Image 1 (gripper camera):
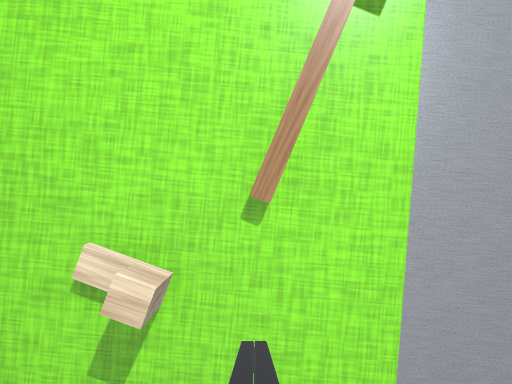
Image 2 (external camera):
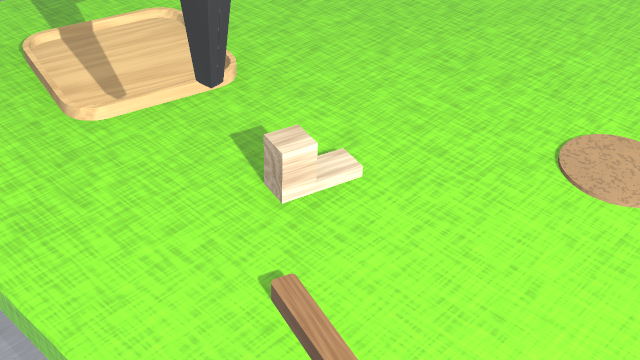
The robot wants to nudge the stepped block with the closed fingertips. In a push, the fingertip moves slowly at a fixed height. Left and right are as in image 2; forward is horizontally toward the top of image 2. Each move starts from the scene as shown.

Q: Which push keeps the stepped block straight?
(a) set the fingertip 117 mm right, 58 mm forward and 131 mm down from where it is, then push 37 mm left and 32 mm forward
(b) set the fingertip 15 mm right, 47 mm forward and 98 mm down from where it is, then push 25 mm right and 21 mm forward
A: (b)

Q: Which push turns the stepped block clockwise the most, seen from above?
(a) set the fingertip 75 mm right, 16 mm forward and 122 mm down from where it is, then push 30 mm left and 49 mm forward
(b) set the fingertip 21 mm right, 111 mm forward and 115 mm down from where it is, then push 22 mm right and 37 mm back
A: (a)
